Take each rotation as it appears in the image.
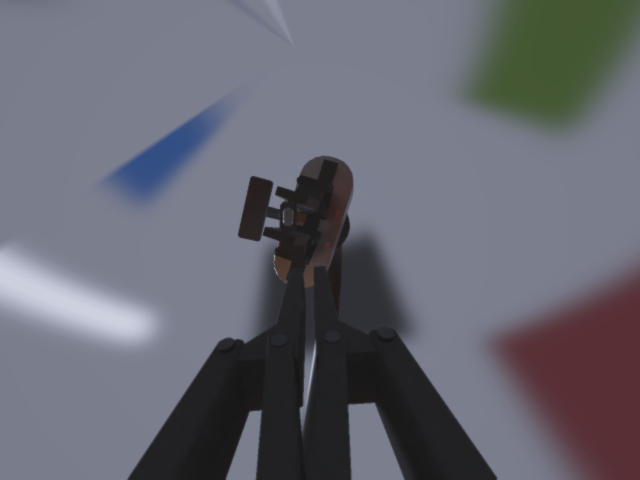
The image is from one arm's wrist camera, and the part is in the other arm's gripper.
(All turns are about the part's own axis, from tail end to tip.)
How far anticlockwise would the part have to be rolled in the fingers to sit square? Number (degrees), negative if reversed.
-15.4
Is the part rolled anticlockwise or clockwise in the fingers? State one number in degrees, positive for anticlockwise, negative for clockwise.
+15.4
